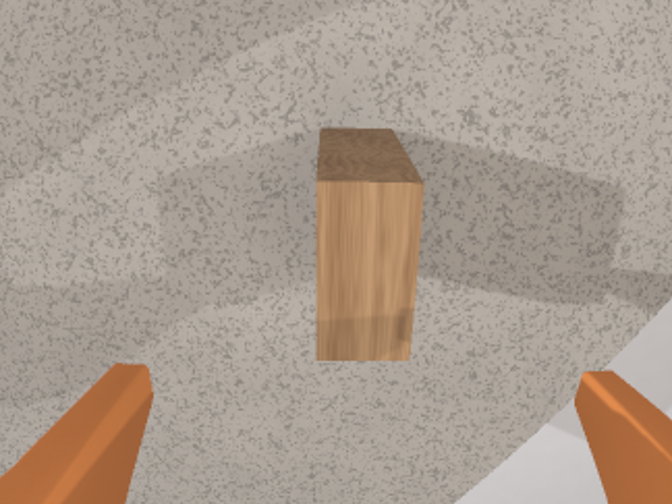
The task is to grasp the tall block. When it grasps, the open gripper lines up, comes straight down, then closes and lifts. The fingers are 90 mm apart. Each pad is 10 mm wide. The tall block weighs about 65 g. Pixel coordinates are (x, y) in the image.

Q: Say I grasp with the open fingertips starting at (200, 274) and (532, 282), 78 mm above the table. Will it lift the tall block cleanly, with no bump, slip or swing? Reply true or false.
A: false
